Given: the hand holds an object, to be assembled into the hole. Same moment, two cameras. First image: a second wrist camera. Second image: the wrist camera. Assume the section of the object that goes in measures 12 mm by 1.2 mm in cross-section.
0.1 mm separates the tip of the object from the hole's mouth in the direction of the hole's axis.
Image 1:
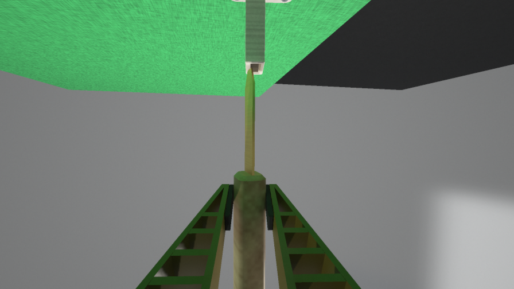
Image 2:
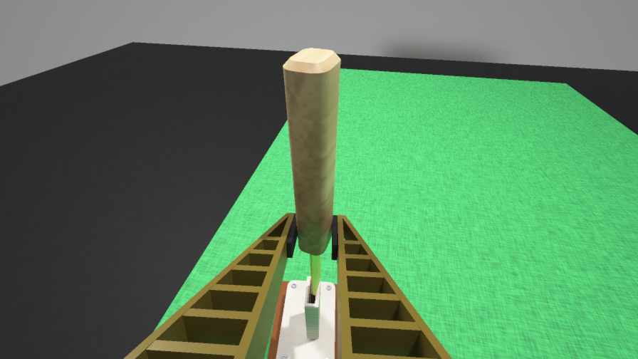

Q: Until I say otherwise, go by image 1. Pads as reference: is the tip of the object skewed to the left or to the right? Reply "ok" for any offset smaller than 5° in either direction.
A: ok
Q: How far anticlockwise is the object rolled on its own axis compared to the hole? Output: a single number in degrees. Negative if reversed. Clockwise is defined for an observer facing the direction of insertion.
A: -18
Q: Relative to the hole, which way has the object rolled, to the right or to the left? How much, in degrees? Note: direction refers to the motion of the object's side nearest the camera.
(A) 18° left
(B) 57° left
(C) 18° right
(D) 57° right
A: C
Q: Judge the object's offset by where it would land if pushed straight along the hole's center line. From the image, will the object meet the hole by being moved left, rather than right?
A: No
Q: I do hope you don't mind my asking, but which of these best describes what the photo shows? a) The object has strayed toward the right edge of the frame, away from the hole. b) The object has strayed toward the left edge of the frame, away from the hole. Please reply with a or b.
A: b
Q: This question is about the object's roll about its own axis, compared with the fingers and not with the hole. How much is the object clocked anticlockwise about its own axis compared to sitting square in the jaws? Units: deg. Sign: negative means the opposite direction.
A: -18
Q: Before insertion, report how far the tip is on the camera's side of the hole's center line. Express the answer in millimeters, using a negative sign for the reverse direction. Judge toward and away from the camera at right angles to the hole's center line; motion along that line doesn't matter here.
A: 0.2
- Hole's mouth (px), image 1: (254, 69)
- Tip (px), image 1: (249, 69)
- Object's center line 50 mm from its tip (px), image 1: (249, 171)
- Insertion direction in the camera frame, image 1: [0.01, -1.00, -0.06]
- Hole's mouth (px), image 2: (312, 290)
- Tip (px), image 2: (316, 291)
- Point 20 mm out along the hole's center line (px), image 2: (312, 274)
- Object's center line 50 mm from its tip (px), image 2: (315, 242)
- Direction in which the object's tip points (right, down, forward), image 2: [0.00, 0.76, 0.65]
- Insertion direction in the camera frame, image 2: [0.00, 0.76, 0.65]
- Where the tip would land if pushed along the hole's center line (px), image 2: (316, 291)
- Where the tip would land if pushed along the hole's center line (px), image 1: (249, 69)
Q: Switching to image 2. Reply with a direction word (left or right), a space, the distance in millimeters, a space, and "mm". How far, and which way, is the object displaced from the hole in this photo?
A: right 2.3 mm
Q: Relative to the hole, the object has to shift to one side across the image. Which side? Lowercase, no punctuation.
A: left
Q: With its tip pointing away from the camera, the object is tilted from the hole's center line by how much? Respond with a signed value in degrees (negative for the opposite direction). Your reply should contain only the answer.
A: 0
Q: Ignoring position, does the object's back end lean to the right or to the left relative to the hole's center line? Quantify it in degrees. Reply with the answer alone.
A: 0°
